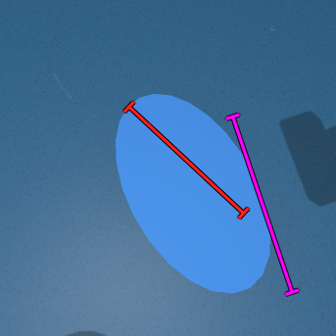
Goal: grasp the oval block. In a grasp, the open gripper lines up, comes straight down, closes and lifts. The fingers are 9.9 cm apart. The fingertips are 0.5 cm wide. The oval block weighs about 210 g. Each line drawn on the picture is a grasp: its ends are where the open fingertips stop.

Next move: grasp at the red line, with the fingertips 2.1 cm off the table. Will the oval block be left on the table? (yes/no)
yes
